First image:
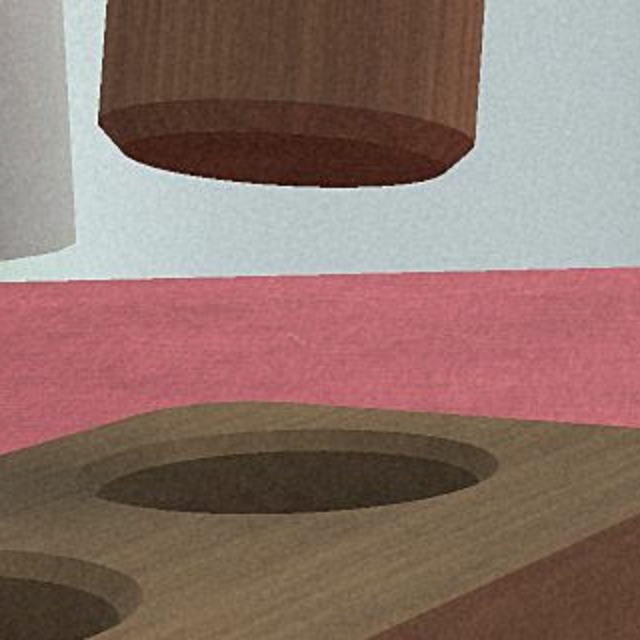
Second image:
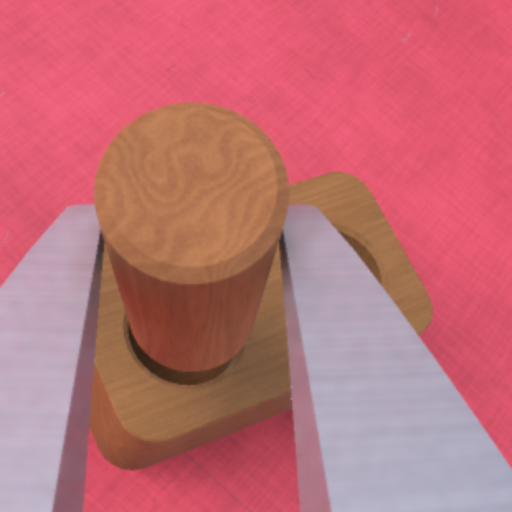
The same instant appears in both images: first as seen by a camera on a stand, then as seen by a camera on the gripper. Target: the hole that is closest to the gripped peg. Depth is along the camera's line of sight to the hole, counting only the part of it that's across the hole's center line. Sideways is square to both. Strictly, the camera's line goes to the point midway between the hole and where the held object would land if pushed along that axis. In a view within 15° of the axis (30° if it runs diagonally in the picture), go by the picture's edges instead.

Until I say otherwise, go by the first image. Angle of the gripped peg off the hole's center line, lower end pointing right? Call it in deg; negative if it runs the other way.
-6
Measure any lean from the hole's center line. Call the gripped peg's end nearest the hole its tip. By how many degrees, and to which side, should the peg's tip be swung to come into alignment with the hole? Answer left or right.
6 degrees, right
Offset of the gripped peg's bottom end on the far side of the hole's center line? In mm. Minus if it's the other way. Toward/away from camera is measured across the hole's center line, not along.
5.9
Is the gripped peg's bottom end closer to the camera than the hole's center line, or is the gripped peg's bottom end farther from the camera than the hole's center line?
Farther
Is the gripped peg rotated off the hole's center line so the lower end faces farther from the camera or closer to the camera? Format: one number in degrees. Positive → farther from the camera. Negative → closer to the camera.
-14
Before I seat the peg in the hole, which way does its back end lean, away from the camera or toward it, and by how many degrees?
Away from the camera, by 14 degrees.
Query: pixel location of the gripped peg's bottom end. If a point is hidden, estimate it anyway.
(283, 161)
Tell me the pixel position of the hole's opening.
(285, 468)
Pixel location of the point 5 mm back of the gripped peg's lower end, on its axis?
(287, 97)
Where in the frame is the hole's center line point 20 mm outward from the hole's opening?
(276, 209)
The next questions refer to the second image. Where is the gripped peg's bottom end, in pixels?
(191, 311)
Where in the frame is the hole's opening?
(185, 329)
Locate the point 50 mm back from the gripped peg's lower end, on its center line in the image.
(191, 244)
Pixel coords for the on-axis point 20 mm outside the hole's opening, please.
(204, 299)
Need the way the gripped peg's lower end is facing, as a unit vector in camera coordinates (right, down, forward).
[0.00, 0.43, 0.90]
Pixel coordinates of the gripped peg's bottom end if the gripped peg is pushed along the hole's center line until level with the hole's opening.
(171, 344)
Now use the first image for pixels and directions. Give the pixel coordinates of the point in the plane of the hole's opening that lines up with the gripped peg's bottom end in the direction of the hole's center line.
(293, 453)
